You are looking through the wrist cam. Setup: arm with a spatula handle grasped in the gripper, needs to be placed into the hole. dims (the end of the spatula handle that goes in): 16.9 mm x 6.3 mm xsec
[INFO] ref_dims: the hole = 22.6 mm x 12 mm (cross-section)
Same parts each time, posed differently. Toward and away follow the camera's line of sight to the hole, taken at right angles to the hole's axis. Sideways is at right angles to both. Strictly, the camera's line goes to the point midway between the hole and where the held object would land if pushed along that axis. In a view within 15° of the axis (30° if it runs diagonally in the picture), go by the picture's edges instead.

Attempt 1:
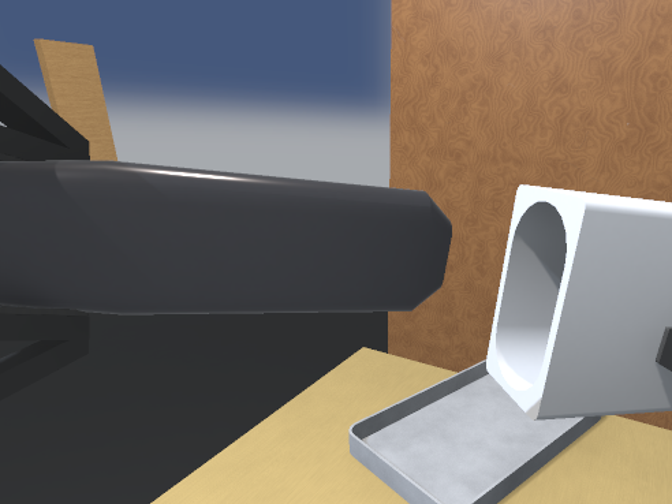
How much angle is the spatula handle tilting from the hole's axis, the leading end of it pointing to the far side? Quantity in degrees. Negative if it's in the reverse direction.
4
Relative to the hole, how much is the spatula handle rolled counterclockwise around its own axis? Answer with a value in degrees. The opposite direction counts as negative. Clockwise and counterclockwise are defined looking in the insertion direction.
-7
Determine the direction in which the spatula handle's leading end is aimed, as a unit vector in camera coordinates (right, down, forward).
[0.91, -0.03, 0.41]

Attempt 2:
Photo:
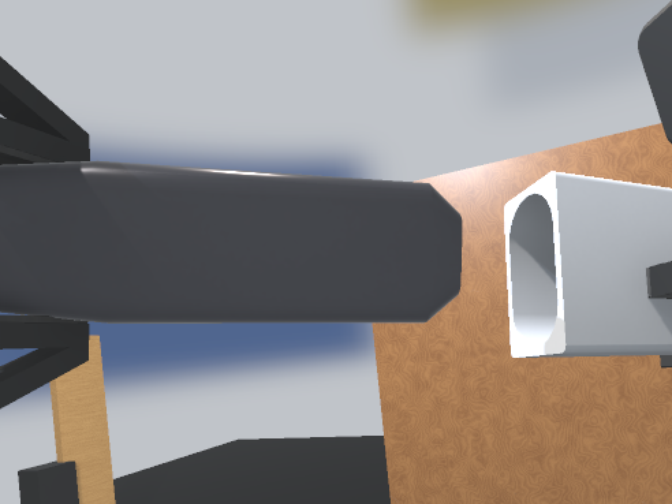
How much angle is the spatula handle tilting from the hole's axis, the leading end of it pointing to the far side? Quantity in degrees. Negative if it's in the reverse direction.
-7
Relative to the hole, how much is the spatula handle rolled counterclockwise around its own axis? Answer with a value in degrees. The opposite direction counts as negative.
-13
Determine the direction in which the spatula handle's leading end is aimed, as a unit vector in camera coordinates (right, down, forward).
[0.97, -0.01, 0.24]

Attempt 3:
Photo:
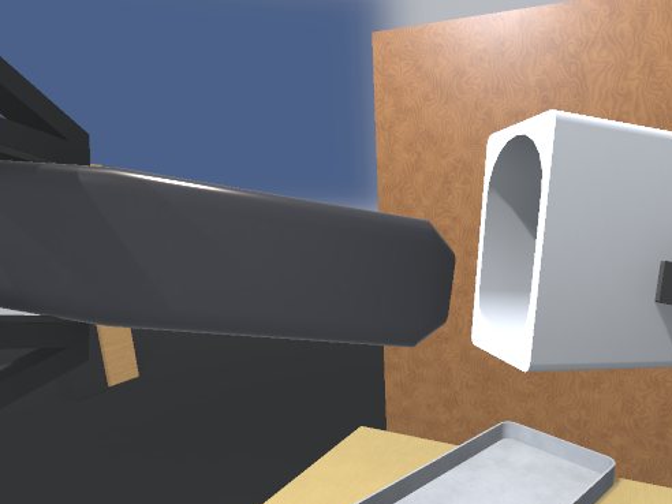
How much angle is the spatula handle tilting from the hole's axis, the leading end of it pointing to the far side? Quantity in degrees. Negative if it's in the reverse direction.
0
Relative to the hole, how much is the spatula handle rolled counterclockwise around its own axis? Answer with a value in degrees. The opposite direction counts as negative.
2
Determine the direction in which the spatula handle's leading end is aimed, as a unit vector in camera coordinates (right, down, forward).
[0.93, 0.08, 0.35]

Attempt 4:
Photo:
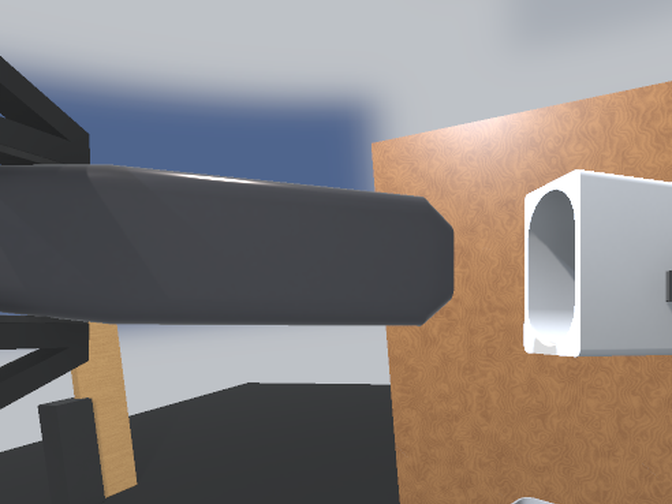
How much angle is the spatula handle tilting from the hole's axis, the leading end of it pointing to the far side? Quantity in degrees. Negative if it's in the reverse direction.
0
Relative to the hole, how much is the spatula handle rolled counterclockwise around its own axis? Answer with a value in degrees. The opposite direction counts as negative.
0
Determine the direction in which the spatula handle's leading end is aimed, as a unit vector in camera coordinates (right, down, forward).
[0.94, 0.00, 0.34]

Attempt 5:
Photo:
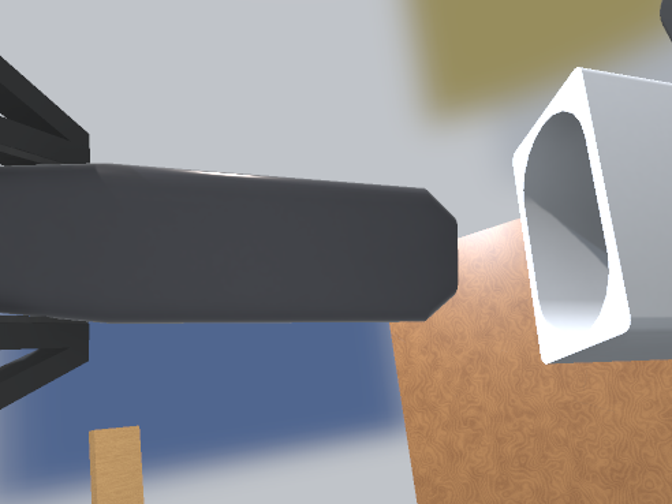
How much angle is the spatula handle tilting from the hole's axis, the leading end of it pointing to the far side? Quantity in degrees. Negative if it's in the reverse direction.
0
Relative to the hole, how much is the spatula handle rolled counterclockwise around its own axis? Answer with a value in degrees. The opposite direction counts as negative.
-15
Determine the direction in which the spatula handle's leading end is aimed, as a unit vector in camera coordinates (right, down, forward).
[0.96, -0.01, 0.30]

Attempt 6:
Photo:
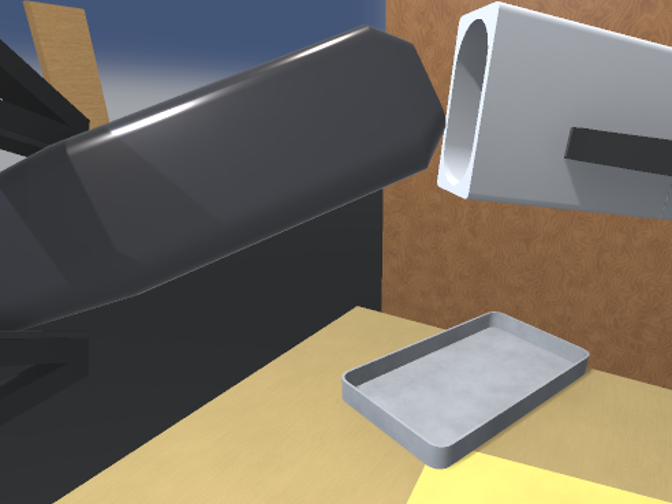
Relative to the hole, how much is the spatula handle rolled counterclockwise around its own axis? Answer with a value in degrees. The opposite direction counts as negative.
26
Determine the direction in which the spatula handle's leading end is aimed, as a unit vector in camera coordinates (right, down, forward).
[0.89, -0.43, 0.13]

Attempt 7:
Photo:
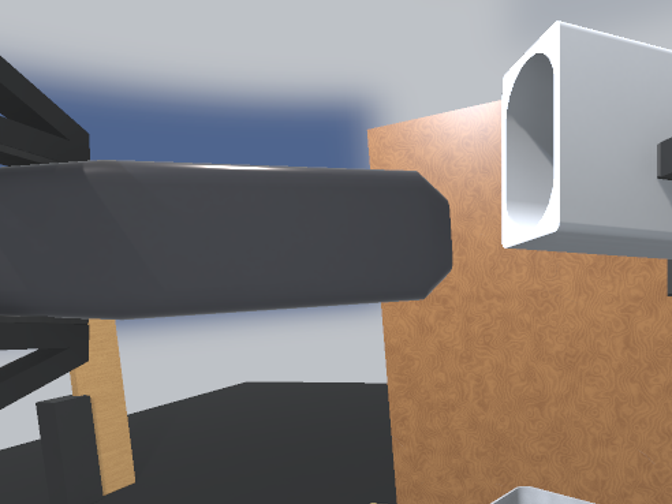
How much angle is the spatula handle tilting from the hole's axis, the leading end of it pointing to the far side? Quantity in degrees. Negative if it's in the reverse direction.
3
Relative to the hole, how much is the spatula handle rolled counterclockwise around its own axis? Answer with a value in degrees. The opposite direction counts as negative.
-2
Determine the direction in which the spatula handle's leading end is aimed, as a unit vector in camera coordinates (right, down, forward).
[0.93, -0.08, 0.36]

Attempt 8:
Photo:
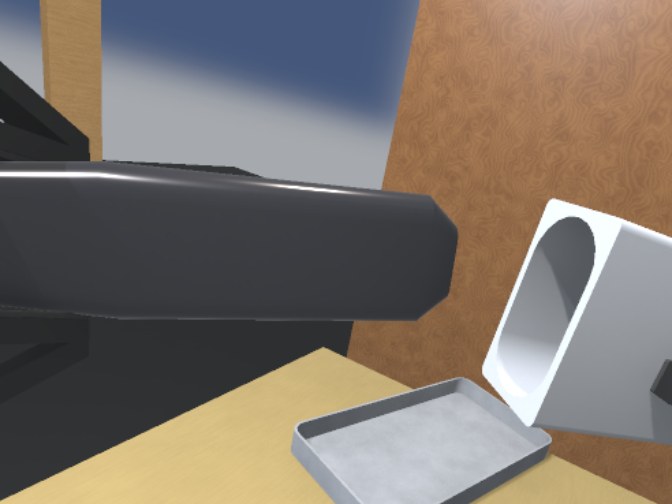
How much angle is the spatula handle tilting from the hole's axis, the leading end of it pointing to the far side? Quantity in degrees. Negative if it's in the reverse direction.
-2
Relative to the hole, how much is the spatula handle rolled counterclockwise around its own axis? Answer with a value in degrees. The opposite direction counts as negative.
-2
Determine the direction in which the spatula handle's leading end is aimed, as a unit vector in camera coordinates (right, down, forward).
[0.94, 0.00, 0.34]
